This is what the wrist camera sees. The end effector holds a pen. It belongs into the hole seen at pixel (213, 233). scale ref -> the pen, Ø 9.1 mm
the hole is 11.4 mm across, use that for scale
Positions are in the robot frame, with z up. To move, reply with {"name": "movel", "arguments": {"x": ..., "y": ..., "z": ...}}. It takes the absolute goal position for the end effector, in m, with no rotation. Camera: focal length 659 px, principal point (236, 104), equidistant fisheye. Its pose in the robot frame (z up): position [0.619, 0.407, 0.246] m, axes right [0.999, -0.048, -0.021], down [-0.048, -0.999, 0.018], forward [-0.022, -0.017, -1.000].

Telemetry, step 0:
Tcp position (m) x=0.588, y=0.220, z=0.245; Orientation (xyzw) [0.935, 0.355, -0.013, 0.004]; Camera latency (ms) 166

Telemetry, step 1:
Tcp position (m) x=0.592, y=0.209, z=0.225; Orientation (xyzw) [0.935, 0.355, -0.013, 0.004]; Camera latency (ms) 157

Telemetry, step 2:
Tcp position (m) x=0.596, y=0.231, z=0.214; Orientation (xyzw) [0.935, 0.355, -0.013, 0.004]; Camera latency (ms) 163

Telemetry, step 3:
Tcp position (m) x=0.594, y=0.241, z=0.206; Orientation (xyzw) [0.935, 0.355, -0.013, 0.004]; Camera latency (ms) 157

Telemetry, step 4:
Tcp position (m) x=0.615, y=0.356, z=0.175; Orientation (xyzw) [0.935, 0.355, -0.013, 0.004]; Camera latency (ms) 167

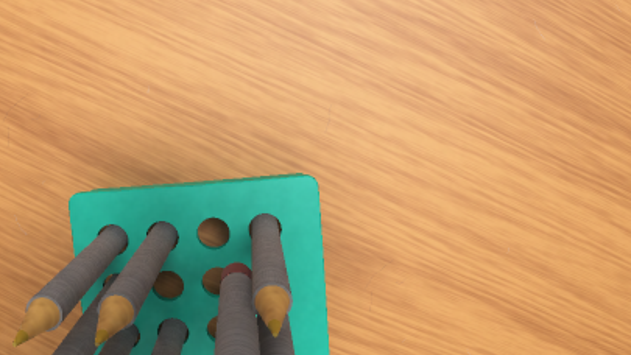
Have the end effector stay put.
{"name": "movel", "arguments": {"x": 0.615, "y": 0.356, "z": 0.175}}
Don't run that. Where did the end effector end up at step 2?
x=0.596, y=0.231, z=0.214
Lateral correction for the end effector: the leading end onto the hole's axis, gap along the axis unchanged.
{"name": "movel", "arguments": {"x": 0.606, "y": 0.361, "z": 0.175}}
